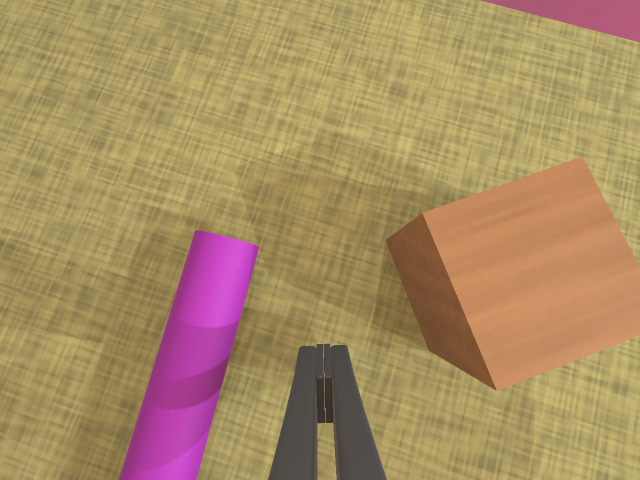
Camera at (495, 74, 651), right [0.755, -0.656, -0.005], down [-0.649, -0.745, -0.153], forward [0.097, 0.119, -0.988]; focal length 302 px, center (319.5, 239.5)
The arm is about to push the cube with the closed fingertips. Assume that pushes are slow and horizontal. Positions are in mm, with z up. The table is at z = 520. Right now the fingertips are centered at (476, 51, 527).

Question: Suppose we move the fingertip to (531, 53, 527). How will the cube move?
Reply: It slides, and turns clockwise by about 15° (seen from above).
